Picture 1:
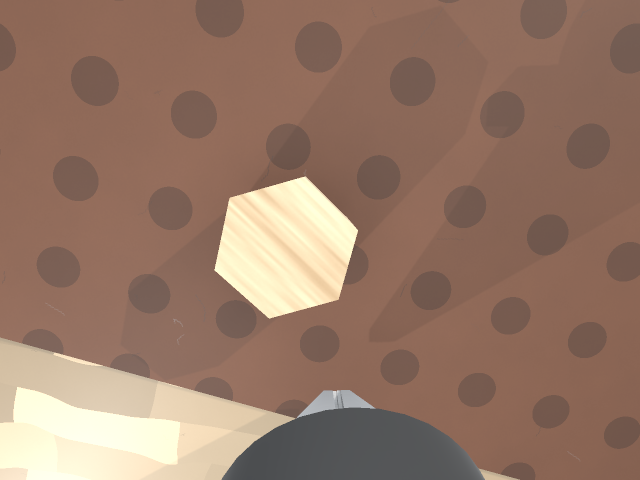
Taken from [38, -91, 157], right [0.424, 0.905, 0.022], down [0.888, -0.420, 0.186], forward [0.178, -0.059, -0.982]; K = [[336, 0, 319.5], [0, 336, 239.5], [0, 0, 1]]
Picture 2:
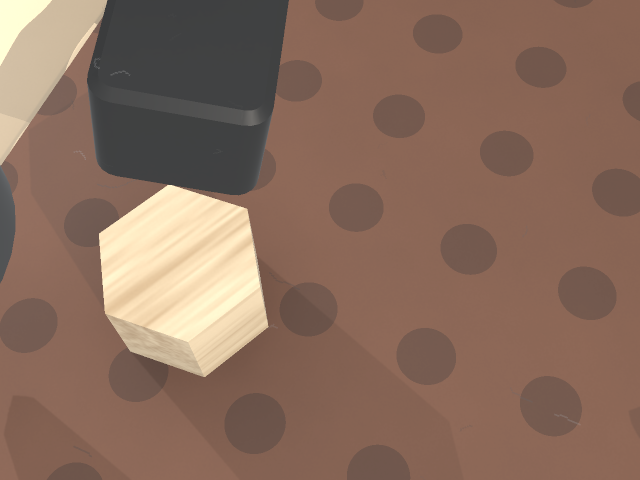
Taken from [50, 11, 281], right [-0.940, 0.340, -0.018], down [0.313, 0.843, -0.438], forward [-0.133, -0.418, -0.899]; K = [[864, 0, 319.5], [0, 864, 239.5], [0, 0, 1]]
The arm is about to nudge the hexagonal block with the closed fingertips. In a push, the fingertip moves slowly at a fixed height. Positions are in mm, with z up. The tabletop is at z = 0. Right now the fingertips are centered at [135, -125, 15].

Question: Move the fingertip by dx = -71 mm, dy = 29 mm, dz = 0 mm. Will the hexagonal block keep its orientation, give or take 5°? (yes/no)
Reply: no

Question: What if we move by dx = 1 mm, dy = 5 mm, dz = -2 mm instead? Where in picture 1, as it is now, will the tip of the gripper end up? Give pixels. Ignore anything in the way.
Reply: [346, 389]

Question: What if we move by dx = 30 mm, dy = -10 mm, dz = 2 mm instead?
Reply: [344, 456]
